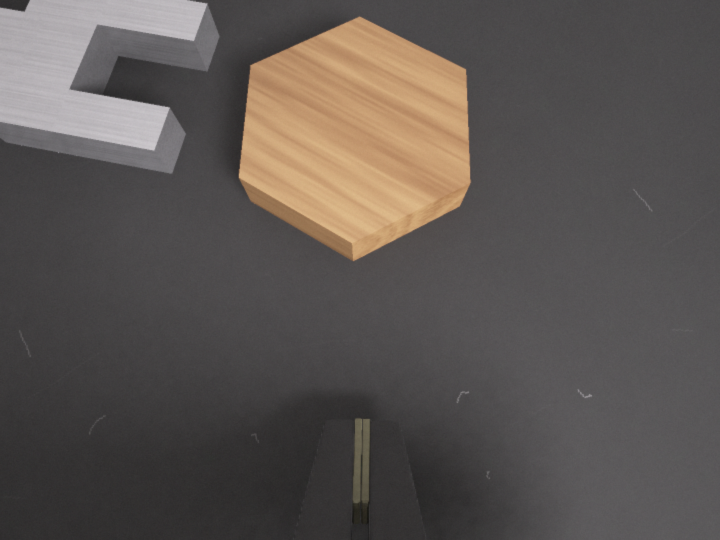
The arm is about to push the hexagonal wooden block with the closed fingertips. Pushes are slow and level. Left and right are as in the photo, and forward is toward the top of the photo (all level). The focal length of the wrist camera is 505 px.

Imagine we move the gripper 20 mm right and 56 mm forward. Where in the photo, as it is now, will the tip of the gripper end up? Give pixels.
(446, 178)

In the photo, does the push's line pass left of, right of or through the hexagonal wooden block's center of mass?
Right of it

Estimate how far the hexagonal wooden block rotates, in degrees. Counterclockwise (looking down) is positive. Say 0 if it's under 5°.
19
